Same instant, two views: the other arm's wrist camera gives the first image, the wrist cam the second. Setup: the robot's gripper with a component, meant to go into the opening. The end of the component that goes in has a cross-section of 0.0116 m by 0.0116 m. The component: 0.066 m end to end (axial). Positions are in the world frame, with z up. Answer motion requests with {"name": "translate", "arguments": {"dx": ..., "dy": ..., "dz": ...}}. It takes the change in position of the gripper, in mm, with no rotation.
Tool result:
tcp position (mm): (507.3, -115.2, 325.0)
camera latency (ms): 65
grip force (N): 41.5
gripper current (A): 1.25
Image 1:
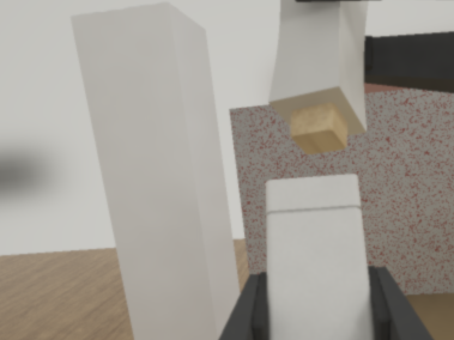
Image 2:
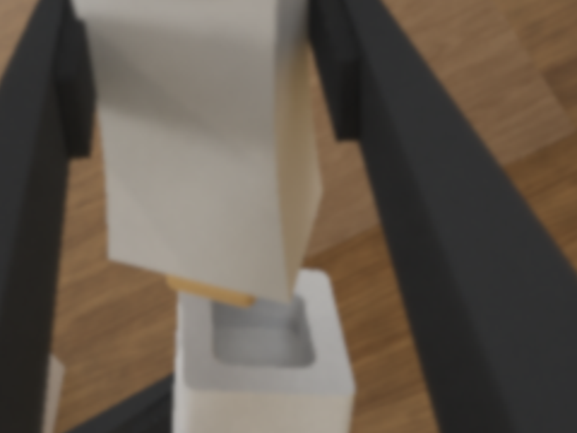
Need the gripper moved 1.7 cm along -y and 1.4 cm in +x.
{"name": "translate", "arguments": {"dx": 14.0, "dy": -17.0, "dz": 0.0}}
